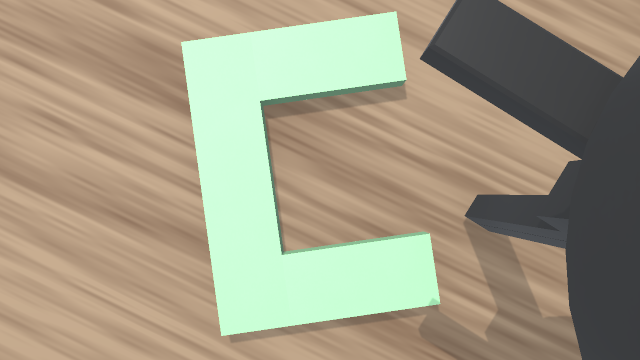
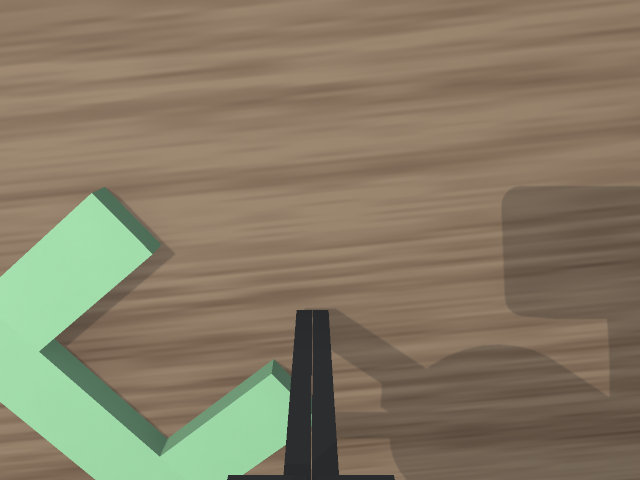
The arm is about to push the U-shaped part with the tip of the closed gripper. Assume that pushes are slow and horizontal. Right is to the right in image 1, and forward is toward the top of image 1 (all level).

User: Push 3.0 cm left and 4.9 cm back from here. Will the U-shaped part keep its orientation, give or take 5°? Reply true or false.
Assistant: false
